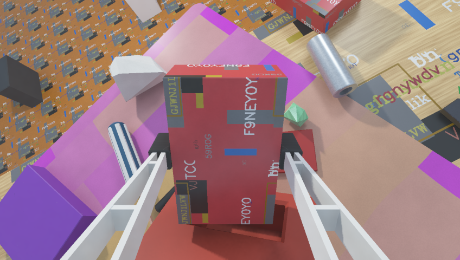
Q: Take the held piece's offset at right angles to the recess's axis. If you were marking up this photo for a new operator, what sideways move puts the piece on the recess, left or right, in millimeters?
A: Right, 8 mm

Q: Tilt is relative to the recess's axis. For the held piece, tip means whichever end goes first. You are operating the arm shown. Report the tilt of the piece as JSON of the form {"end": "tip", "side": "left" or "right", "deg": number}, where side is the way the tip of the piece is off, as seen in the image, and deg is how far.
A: {"end": "tip", "side": "left", "deg": 4.1}

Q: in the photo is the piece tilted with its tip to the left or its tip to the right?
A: left

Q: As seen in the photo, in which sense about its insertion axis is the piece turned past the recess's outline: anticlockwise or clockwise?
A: anticlockwise

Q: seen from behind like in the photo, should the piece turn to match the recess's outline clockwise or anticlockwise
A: clockwise

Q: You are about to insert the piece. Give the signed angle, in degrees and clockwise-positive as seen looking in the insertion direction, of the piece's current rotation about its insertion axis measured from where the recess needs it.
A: -16.7°

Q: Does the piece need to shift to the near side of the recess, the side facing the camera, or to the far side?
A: far
